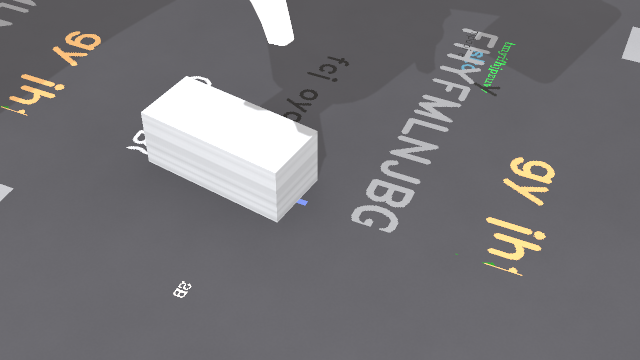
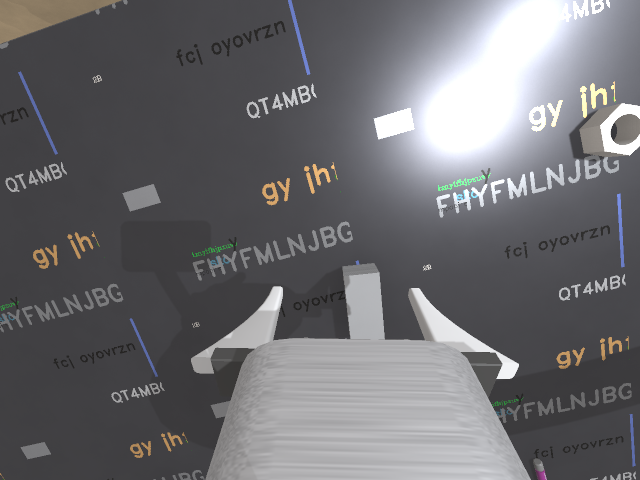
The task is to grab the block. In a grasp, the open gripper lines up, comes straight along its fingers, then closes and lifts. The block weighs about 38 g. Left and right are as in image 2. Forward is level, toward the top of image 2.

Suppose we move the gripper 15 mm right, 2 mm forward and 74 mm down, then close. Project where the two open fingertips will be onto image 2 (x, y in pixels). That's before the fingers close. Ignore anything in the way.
(315, 252) and (401, 253)

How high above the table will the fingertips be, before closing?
15 mm

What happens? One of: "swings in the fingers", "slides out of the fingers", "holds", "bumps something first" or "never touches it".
never touches it
